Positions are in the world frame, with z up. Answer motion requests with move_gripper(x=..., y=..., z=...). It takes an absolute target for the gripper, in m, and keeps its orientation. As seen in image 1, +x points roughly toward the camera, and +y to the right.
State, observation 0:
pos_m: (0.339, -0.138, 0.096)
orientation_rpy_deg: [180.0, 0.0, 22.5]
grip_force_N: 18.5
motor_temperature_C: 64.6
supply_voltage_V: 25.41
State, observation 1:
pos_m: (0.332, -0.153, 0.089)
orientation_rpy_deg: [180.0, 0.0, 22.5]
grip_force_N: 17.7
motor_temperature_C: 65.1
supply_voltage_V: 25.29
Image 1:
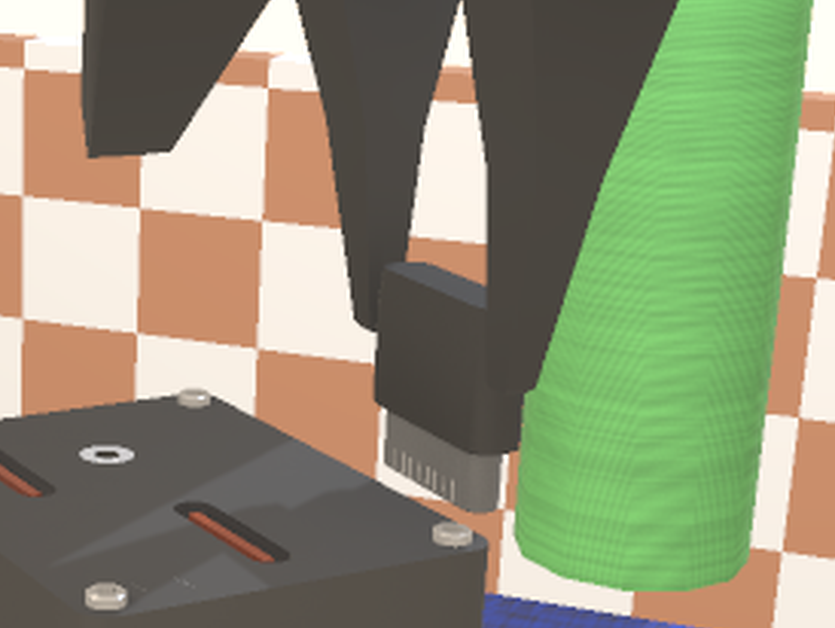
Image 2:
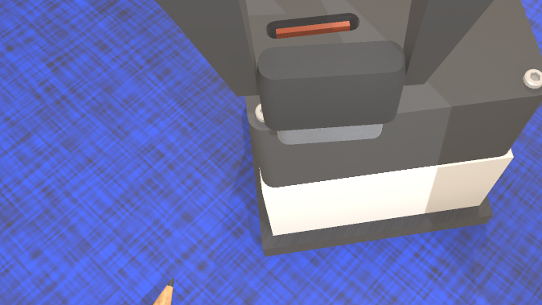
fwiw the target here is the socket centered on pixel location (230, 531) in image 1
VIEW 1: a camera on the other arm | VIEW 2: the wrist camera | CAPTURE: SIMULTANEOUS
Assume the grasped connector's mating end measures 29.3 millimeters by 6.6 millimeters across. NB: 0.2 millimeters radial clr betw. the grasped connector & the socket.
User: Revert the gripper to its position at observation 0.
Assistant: move_gripper(x=0.339, y=-0.138, z=0.096)

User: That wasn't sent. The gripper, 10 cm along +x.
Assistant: move_gripper(x=0.432, y=-0.153, z=0.089)
